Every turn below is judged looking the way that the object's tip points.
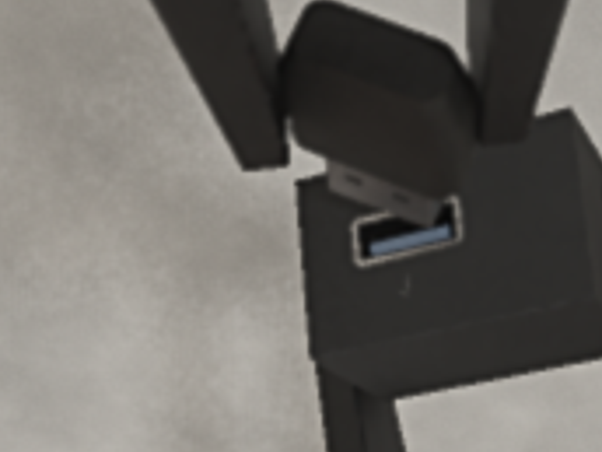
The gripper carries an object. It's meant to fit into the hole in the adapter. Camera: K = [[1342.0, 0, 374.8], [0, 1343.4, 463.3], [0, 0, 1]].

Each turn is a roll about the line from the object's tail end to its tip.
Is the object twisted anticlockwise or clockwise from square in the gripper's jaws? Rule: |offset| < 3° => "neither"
Clockwise
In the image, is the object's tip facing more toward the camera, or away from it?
Away
